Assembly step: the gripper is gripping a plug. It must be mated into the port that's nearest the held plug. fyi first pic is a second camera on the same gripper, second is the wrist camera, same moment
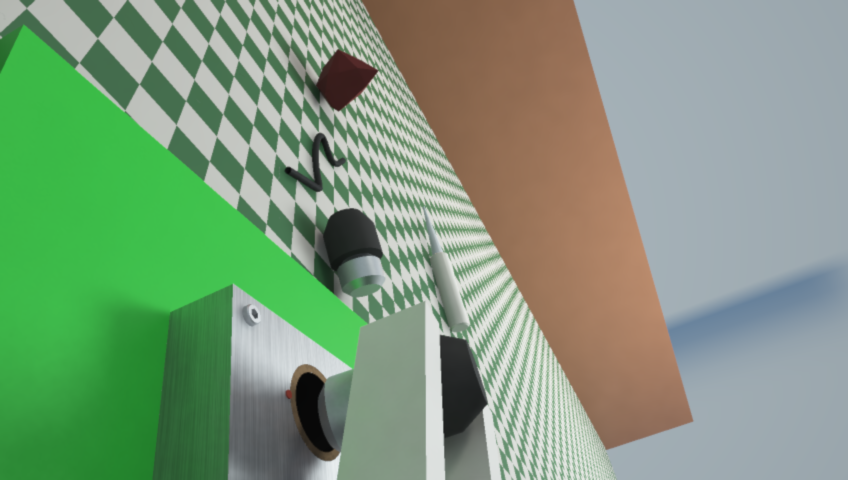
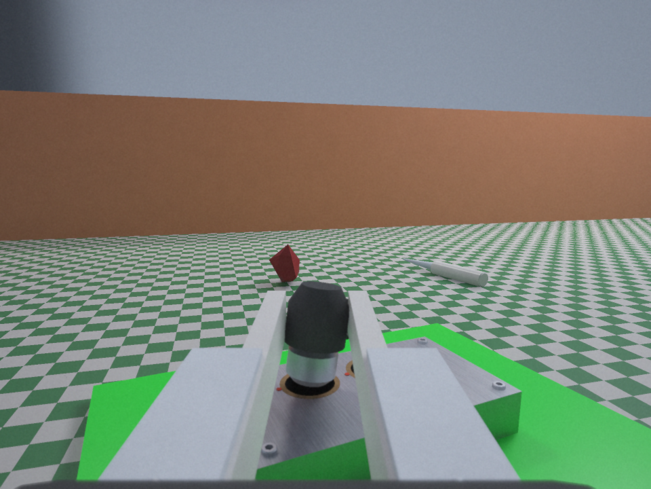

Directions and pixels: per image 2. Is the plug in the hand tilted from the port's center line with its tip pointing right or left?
Left
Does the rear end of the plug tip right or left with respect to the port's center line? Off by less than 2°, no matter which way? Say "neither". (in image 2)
Right
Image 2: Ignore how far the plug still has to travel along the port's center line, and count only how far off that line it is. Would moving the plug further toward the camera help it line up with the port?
No
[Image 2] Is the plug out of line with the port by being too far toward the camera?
Yes
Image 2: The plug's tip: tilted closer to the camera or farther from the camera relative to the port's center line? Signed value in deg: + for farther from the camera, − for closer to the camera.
-5
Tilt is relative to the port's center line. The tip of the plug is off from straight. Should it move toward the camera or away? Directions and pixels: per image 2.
away
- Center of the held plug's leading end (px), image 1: (329, 420)
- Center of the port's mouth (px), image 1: (318, 411)
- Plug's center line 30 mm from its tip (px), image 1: (455, 378)
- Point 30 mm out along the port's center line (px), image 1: (433, 367)
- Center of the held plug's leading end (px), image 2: (309, 379)
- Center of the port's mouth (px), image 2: (309, 382)
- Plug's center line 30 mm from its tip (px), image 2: (319, 299)
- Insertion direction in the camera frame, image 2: [0.00, 0.98, 0.18]
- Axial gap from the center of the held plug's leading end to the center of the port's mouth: 4 mm
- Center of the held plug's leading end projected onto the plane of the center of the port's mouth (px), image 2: (309, 388)
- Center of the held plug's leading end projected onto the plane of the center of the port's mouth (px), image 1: (315, 425)
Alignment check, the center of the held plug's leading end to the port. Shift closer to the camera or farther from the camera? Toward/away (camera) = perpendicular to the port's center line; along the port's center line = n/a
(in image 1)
Farther
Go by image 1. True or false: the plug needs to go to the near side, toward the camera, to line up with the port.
False
